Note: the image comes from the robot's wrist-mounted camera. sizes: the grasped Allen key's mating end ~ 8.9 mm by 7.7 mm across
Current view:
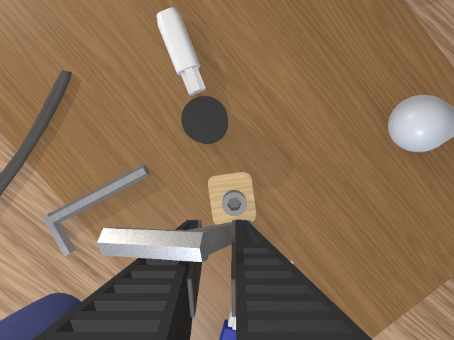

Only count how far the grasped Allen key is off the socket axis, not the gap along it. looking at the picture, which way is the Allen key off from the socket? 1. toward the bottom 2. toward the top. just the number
1

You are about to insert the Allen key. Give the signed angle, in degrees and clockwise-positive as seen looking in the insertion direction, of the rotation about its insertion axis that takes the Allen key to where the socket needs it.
-8°

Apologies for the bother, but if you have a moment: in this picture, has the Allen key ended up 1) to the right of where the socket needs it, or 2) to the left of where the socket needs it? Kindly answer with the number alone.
1

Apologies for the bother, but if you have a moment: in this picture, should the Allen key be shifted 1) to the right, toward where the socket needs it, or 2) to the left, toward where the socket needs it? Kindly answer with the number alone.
2

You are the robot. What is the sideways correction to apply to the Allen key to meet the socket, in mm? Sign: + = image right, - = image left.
-5.4 mm

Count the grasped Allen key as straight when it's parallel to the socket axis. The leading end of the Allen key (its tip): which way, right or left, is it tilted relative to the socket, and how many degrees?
Right, 15°

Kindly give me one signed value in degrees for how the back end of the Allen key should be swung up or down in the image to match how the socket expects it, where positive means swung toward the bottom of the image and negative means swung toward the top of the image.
+10°
